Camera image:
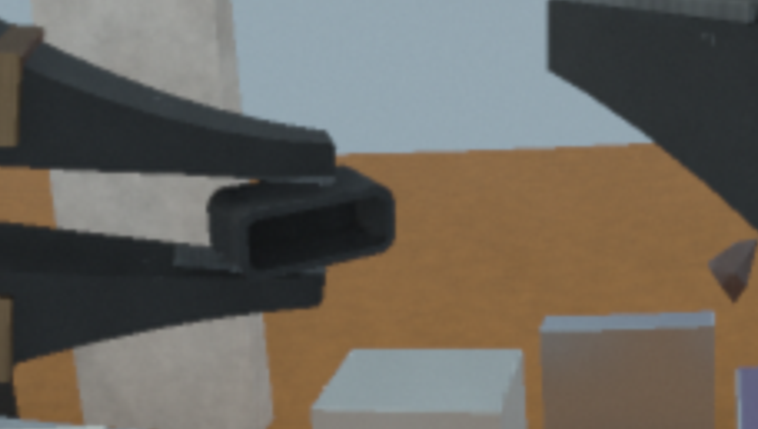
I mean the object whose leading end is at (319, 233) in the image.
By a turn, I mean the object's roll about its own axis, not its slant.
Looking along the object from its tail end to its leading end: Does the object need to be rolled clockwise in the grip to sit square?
No

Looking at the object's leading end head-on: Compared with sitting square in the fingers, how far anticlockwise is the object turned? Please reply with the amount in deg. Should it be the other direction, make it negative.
9

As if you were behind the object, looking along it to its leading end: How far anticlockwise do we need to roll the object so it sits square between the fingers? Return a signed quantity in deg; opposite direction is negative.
9

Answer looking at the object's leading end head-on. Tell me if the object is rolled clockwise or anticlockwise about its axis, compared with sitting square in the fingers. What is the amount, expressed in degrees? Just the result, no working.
Anticlockwise, 9°
